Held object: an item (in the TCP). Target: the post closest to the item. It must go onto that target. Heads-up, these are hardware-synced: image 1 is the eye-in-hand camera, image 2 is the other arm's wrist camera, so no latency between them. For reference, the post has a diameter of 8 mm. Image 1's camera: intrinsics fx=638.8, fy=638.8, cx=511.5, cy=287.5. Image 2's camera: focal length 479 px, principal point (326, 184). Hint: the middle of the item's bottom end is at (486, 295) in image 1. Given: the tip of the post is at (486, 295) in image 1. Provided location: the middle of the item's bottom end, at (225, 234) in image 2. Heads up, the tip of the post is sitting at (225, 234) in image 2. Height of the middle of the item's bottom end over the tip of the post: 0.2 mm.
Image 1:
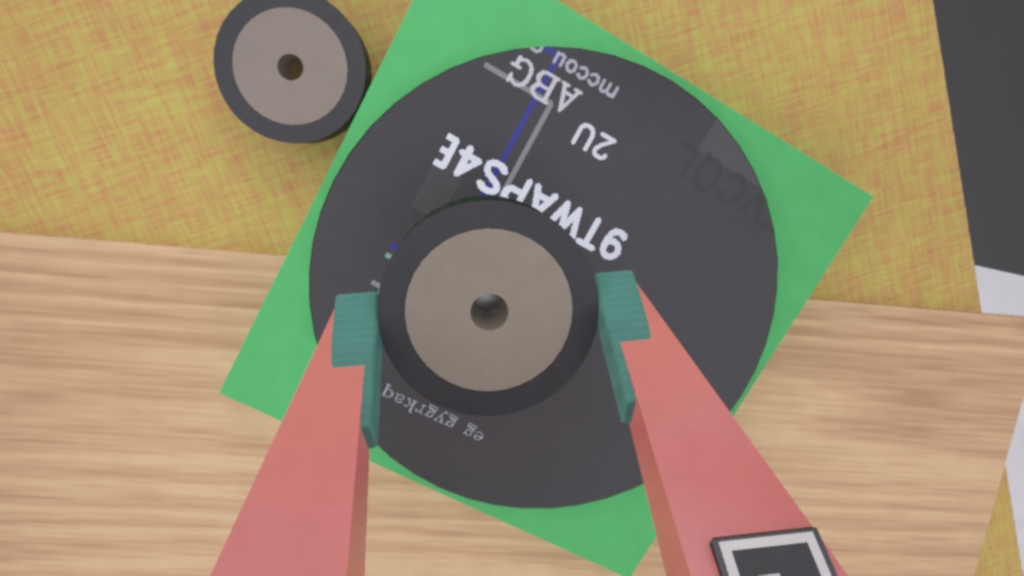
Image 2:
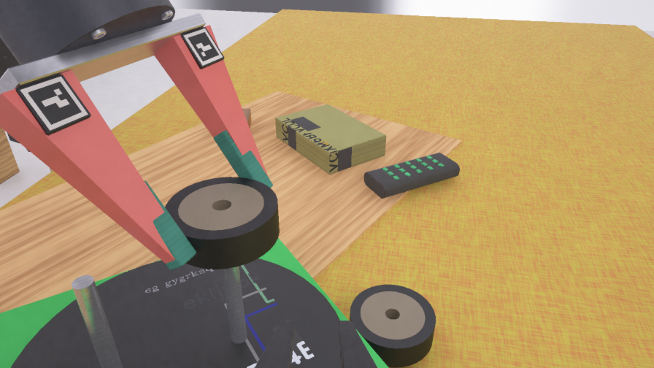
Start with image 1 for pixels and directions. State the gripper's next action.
It's lined up and straight, so slide it straight on.
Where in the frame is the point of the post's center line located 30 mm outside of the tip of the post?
(492, 329)
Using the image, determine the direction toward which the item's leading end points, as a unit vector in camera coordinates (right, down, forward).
[-0.08, -0.21, 0.97]
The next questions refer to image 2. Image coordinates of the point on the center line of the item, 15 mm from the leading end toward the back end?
(221, 206)
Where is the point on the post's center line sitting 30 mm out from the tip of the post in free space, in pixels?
(218, 176)
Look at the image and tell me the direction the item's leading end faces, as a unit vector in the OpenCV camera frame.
[0.00, 0.86, 0.52]
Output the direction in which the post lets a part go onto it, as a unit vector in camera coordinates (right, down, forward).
[0.00, 0.86, 0.52]
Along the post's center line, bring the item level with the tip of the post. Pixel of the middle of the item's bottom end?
(225, 234)
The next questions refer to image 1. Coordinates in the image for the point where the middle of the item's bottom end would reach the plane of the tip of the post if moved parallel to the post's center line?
(486, 295)
